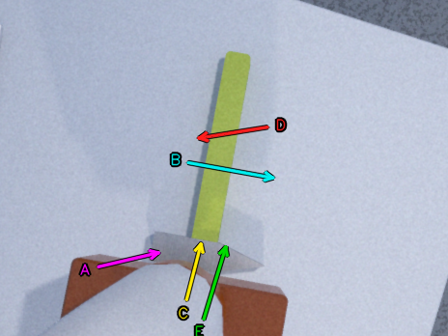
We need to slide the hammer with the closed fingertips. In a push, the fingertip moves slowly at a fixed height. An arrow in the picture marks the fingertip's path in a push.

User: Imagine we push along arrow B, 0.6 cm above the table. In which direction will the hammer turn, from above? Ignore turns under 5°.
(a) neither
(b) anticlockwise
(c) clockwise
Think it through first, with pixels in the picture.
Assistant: The push goes from (188, 162) to (272, 177).
In the picture, it goes mostly right.
The center of mass is at (200, 242).
The push's line passes above the center of mass.
Pushing right, above the center of mass, turns it clockwise.
Answer: c
